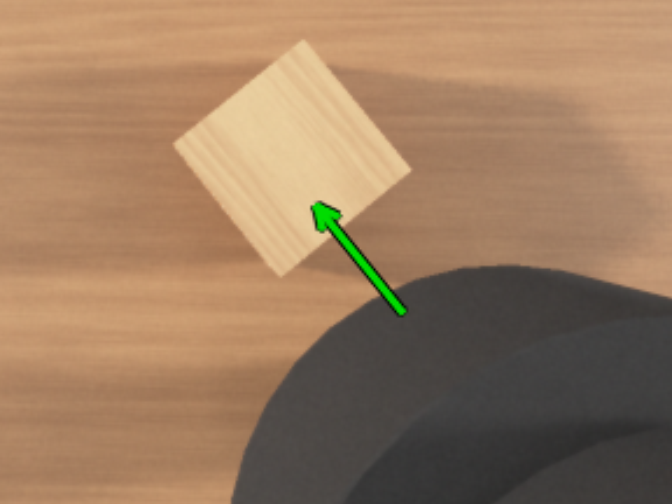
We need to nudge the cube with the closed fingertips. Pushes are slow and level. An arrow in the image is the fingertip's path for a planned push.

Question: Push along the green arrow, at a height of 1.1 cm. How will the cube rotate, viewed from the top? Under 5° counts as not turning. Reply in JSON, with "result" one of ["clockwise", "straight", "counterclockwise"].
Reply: {"result": "straight"}
